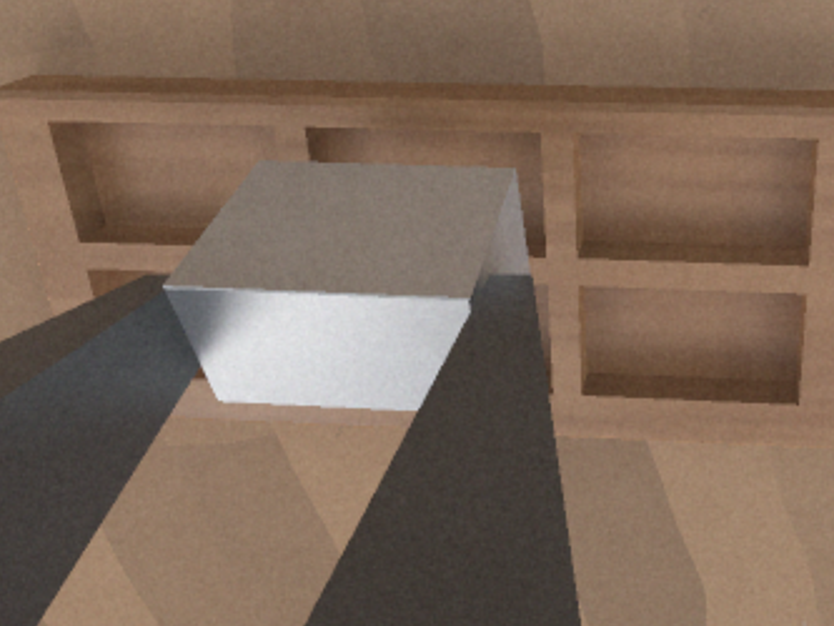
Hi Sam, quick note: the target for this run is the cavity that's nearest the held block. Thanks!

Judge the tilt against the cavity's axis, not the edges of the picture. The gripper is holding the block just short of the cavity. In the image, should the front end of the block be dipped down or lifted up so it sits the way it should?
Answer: down
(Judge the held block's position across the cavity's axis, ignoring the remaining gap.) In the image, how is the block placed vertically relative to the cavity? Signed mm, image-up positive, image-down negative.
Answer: +1 mm
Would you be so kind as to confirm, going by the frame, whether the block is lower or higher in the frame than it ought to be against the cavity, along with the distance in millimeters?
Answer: Higher, 1 mm
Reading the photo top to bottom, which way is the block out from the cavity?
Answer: Toward the top
